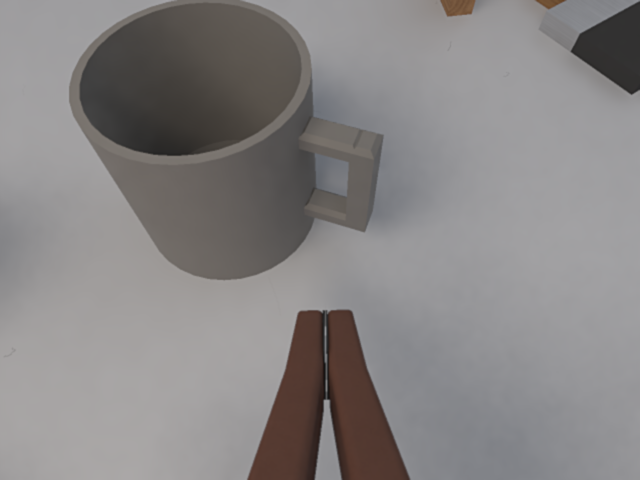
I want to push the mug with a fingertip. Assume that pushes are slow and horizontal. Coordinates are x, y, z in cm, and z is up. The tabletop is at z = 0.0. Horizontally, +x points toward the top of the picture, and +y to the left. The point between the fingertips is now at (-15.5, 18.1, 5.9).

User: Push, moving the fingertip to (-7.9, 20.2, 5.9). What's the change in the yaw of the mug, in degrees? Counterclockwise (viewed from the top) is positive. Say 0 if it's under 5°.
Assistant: 11

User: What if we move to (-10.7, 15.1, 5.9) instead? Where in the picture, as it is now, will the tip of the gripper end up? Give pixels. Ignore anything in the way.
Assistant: (409, 198)

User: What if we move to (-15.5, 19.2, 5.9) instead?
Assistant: (287, 333)

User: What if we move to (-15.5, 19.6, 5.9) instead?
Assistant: (273, 333)

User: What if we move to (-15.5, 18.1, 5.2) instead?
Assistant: (325, 340)

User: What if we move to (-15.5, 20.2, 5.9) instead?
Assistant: (254, 333)

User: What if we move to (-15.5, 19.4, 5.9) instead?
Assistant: (280, 333)

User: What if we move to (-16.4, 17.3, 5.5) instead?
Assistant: (350, 363)
